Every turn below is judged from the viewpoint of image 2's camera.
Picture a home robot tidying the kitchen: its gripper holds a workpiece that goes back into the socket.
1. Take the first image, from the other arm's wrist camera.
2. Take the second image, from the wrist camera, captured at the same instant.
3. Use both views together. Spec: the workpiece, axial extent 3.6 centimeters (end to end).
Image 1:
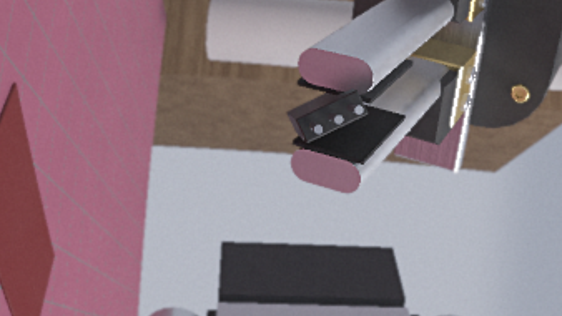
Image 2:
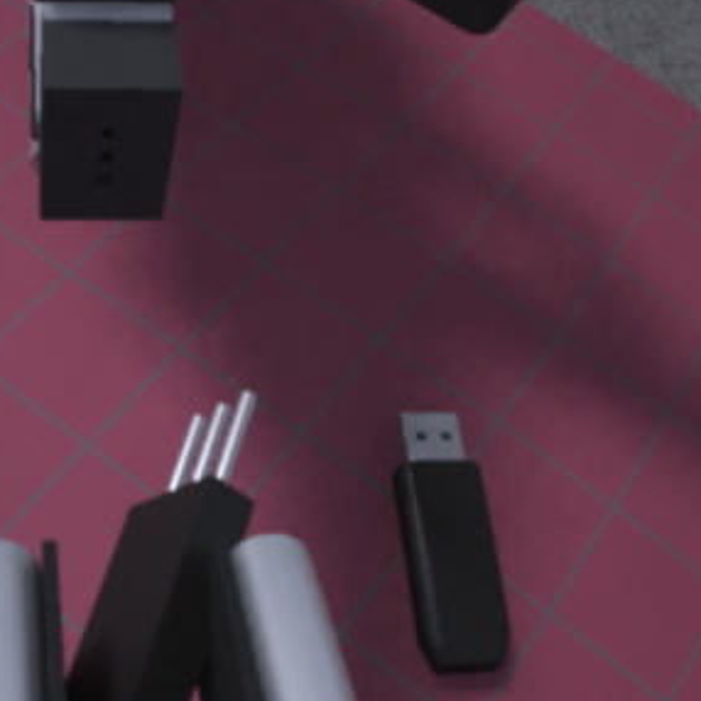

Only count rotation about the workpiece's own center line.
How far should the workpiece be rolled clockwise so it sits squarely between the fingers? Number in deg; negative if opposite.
-29
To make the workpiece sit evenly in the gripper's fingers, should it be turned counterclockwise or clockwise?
counterclockwise
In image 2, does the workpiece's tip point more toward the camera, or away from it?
away
